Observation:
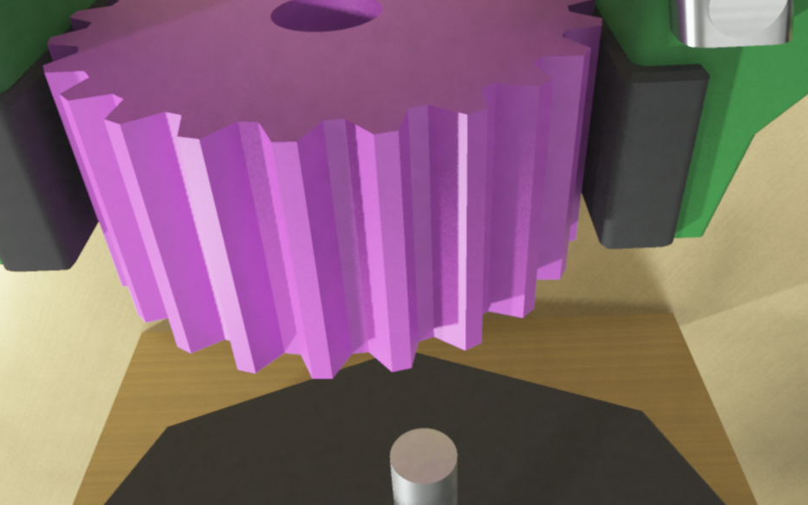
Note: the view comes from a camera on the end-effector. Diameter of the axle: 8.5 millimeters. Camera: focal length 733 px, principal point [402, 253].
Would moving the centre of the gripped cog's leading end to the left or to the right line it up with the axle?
right

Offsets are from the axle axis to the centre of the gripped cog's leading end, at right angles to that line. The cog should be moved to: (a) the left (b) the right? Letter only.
b

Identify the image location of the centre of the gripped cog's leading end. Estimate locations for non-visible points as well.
[348, 212]

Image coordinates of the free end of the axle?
[423, 455]

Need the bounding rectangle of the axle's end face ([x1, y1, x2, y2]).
[390, 428, 457, 483]

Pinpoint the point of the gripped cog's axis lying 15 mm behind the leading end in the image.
[332, 61]

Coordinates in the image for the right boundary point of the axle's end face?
[456, 452]

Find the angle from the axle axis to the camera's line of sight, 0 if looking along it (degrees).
37°

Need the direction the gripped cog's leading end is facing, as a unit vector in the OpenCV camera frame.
[0.05, 0.79, 0.61]

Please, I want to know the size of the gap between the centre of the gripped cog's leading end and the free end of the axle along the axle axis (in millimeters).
37.8 mm

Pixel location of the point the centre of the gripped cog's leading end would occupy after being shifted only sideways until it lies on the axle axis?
[412, 206]

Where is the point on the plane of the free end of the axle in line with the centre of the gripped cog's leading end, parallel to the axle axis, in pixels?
[376, 461]
